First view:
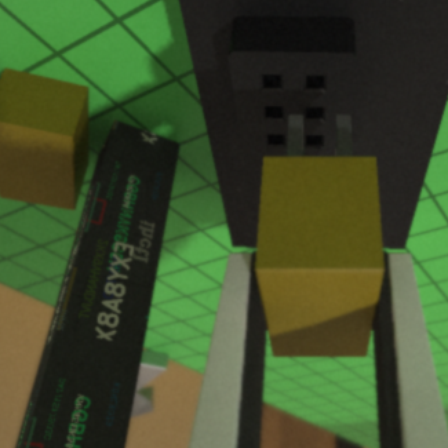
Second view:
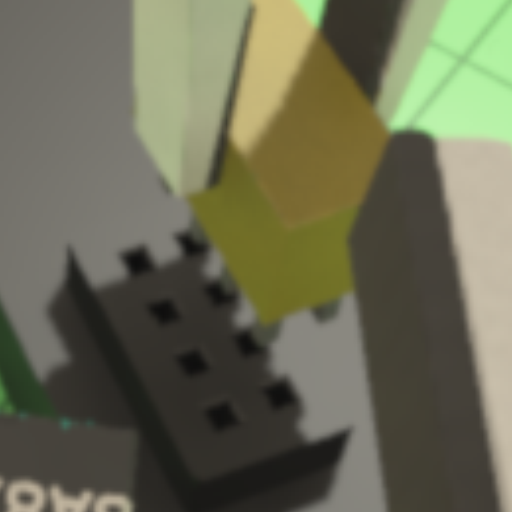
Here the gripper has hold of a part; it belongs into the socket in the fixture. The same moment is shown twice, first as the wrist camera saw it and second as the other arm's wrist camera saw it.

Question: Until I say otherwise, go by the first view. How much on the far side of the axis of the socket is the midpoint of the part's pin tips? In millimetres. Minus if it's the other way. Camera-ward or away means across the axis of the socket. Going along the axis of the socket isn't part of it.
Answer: -2.5
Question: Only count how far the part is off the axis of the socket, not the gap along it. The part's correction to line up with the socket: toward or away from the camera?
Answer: Away
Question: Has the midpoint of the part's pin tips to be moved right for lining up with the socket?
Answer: No
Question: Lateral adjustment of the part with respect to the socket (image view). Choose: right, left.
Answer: Left
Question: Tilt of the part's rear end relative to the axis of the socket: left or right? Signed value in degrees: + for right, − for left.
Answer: 0
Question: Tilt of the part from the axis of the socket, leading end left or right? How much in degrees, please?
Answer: 0°
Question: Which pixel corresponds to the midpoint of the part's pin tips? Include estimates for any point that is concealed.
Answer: [319, 164]
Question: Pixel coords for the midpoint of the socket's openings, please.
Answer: [294, 128]
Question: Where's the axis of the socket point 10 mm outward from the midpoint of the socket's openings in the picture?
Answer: [293, 167]
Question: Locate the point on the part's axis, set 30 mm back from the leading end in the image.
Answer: [319, 313]
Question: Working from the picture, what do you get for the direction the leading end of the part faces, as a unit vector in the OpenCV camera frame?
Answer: [0.00, -0.83, 0.56]
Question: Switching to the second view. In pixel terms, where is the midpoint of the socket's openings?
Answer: [207, 324]
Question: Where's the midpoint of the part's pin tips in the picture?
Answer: [245, 247]
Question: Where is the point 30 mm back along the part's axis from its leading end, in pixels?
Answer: [279, 98]
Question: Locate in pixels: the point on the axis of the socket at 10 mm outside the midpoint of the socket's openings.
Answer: [216, 281]
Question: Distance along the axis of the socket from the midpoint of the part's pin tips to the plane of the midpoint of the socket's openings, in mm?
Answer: 11.3 mm
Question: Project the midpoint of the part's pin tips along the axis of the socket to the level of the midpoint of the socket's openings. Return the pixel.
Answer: [234, 297]
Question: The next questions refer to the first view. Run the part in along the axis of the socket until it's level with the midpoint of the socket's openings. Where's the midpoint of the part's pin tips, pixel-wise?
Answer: [319, 120]
